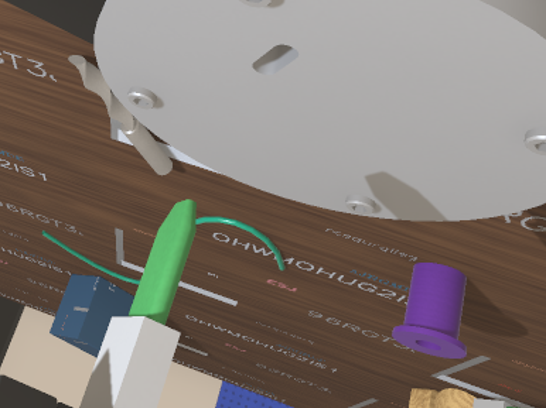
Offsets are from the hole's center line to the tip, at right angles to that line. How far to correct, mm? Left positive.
-6.8 mm
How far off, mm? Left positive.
6.8 mm
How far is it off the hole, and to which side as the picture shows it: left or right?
6.8 mm to the left
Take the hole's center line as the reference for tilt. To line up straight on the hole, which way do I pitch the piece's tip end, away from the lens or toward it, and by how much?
Away from the lens, 3°
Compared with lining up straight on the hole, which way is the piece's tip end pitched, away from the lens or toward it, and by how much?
Toward the lens, 3°
